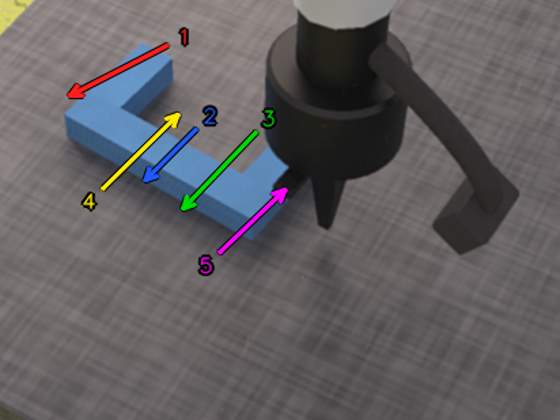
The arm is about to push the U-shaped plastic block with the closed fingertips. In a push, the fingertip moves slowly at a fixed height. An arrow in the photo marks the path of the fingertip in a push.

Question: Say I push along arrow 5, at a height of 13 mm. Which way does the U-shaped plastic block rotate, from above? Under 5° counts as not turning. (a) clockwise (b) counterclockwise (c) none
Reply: b
